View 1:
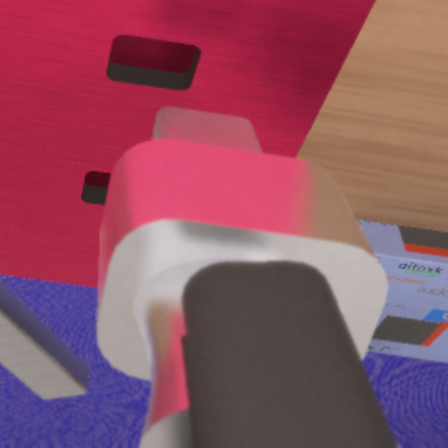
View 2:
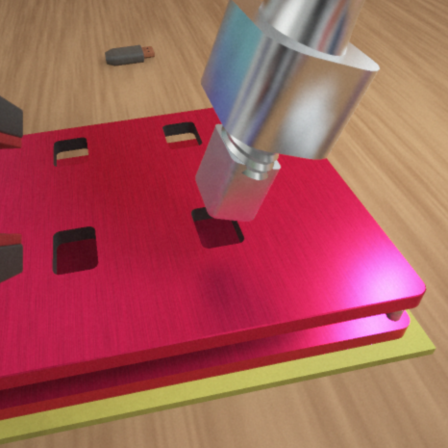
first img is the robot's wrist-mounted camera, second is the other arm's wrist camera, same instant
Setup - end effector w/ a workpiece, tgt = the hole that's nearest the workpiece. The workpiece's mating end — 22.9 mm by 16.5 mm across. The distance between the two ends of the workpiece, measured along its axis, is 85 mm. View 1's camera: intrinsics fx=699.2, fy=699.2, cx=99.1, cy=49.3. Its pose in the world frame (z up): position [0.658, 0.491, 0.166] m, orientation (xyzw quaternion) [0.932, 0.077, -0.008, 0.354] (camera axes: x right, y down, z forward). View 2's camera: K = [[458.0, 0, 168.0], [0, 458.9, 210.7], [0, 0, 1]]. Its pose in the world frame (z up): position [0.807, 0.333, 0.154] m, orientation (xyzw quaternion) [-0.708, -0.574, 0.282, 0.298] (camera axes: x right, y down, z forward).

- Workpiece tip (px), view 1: (199, 140)
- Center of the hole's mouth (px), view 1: (152, 63)
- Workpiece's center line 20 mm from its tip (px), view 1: (209, 186)
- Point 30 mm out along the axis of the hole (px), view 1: (151, 151)
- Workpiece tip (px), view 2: (222, 199)
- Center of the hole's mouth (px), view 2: (216, 225)
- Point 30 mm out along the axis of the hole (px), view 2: (218, 162)
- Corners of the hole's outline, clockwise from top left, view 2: (189, 209), (229, 202), (246, 242), (203, 249)
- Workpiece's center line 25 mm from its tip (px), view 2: (251, 136)
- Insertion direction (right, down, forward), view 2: [0.06, 0.75, 0.66]
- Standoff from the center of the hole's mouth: 23.4 mm
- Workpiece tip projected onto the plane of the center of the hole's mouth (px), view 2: (221, 246)
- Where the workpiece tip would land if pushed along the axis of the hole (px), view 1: (195, 74)
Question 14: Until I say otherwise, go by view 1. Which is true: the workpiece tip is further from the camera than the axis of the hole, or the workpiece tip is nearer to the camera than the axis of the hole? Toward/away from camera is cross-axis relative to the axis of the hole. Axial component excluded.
Further
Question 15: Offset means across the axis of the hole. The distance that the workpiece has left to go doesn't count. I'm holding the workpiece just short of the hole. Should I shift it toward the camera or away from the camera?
I should shift it toward the camera.
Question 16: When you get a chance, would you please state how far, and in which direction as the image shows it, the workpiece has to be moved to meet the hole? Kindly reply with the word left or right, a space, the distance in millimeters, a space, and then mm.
left 11.2 mm
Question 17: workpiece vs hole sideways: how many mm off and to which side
11.2 mm, right
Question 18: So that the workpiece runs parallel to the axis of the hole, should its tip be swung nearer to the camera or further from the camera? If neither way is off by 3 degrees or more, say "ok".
Nearer
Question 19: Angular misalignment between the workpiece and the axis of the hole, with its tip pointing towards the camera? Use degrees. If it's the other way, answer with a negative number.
-20
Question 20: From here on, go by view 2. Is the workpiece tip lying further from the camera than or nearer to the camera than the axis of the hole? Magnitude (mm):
11.8 mm nearer
